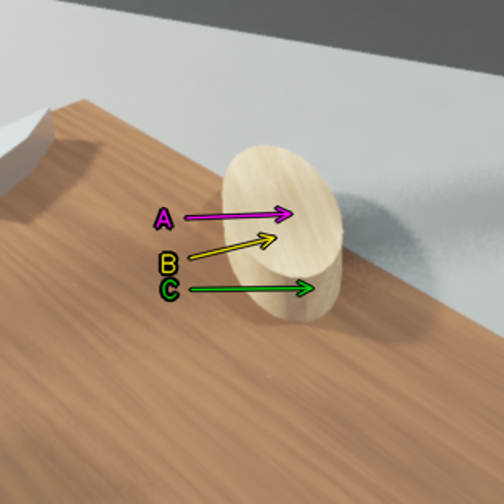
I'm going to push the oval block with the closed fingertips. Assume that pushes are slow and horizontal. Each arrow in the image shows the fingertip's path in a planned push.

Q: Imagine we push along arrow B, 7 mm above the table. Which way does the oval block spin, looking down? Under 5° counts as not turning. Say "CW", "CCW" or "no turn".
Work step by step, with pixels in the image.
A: The push goes from (190, 258) to (273, 238).
In the image, it goes mostly right.
The center of mass is at (280, 225). Projected to the push's height, it's at (280, 236).
The push's line passes through the center of mass.
Pushing right, through the center of mass, slides it with almost no turn.
Answer: no turn
